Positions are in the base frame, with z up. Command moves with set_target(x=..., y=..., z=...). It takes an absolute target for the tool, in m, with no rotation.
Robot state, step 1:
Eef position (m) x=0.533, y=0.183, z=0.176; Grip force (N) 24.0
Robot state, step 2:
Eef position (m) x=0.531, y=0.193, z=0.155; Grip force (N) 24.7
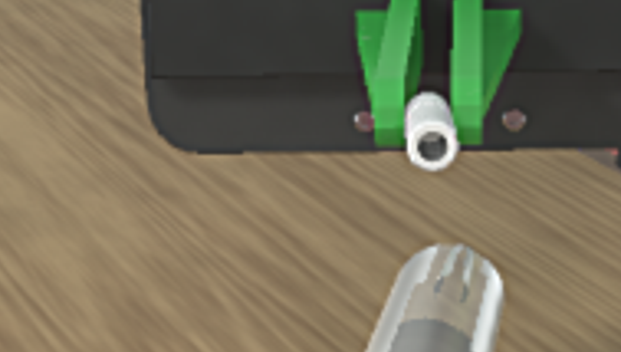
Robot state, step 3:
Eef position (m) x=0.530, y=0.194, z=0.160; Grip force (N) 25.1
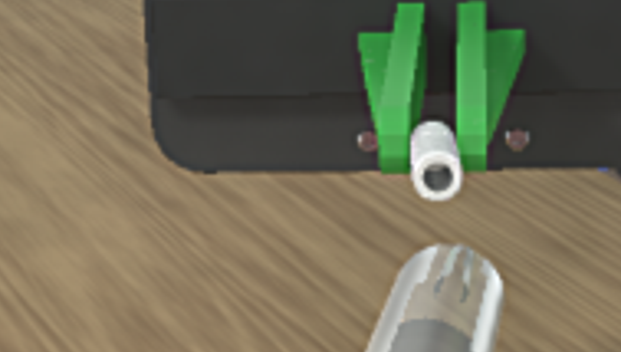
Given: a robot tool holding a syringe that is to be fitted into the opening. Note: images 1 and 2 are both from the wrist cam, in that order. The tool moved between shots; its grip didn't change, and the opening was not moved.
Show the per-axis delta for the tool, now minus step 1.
x=-0.003, y=0.011, z=-0.016

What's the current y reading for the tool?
0.194 m

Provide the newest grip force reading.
25.1 N
